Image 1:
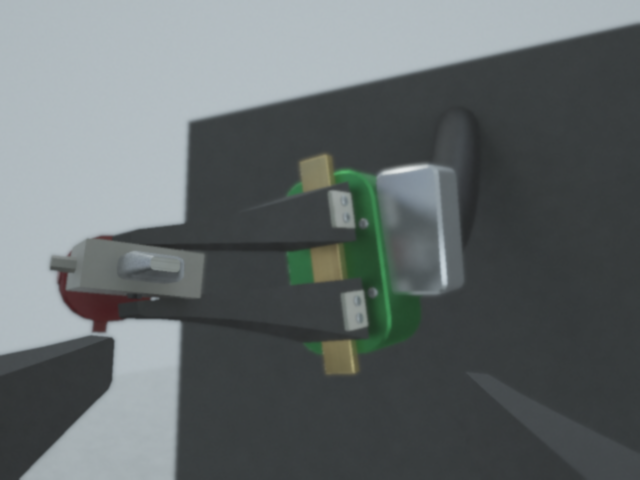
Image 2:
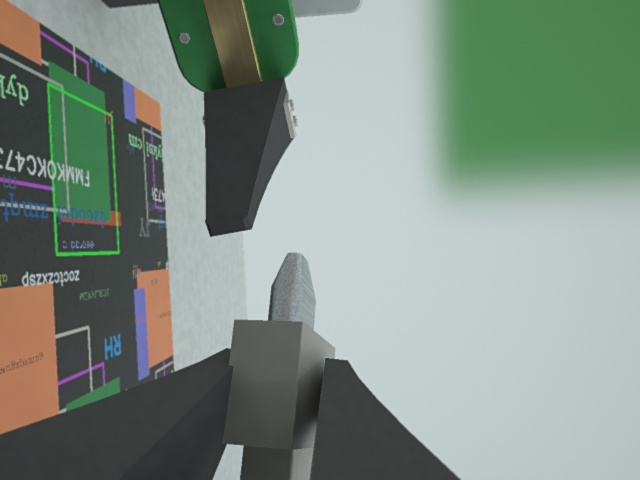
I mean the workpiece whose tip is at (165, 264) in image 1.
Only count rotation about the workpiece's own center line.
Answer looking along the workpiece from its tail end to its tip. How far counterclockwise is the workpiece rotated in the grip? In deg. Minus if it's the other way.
11
